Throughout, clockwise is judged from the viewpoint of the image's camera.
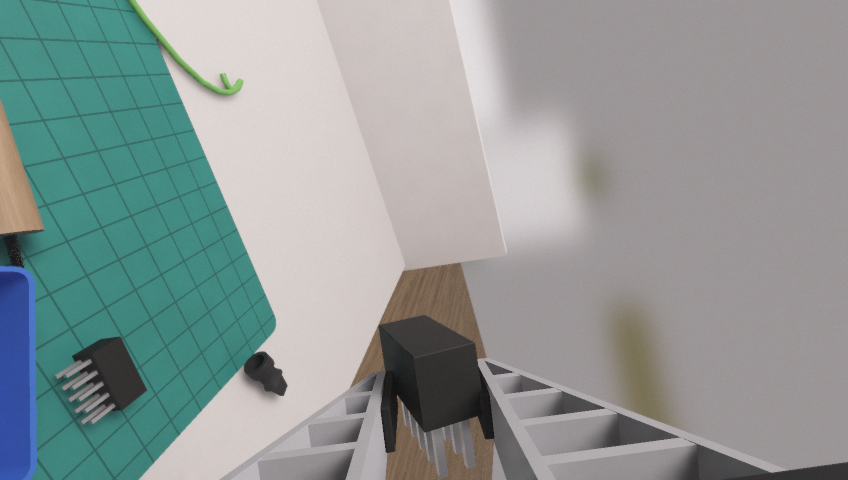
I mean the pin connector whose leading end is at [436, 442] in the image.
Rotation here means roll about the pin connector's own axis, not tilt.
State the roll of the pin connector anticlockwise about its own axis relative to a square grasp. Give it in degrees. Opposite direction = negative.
17
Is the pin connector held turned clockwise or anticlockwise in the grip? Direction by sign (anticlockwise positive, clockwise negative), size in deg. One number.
17
